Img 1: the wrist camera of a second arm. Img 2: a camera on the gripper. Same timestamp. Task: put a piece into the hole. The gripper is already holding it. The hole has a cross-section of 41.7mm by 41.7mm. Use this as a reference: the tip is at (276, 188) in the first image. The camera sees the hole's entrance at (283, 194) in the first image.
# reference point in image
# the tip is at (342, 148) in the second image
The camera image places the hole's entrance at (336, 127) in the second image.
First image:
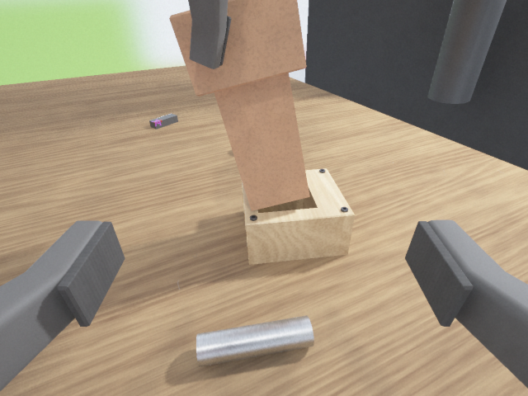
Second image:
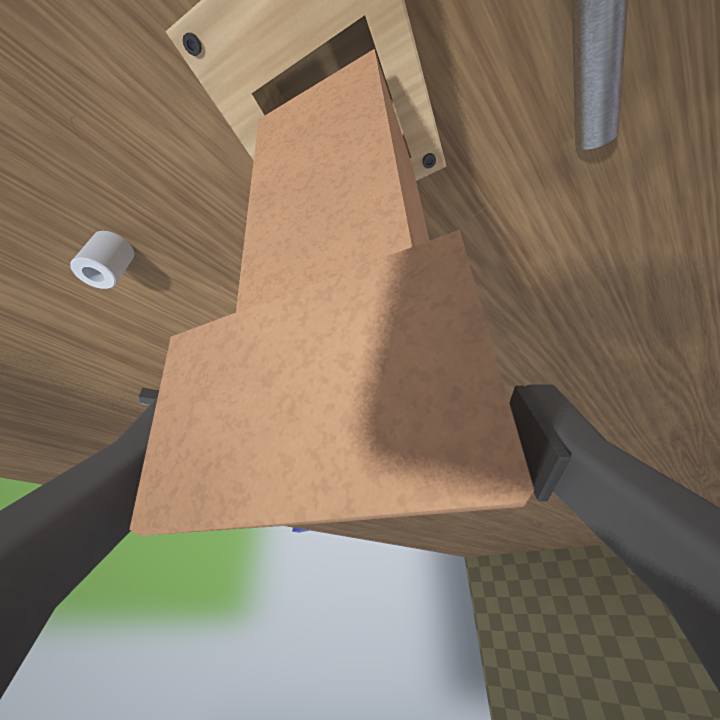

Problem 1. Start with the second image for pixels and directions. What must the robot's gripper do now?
Swing the piece's tail end 6° left and 10° towards the camera, pivoting on its tip. Move the piece 3 mm left and 4 mm towards the camera. Then slide it straight in.

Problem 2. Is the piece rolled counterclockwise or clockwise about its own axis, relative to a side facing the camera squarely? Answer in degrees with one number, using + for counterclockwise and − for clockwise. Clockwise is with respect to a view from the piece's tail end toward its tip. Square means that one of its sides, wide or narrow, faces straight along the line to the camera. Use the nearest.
22

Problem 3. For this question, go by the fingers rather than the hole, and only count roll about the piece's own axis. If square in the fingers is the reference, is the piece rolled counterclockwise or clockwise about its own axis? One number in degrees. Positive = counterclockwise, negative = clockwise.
24
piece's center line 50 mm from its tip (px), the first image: (261, 124)
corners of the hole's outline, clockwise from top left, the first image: (253, 182), (304, 178), (317, 207), (258, 213)
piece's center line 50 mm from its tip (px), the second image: (351, 253)
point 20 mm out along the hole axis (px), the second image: (334, 150)
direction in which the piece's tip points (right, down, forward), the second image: [-0.07, -0.89, 0.44]
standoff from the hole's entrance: 5 mm
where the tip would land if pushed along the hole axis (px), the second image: (343, 141)
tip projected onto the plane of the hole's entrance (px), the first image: (276, 194)
